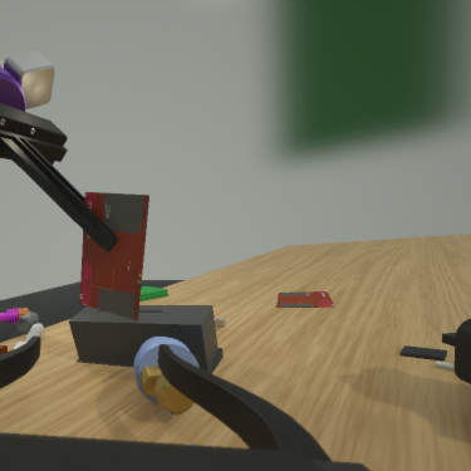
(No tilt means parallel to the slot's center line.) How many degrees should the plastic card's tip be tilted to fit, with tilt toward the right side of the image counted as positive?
16°
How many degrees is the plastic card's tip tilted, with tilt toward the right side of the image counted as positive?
-16°
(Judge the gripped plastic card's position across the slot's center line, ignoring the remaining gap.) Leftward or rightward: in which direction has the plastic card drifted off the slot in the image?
Leftward
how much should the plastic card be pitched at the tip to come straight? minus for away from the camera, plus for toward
-4°
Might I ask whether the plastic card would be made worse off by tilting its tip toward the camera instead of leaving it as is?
Yes
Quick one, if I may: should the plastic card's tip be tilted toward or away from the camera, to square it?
Away
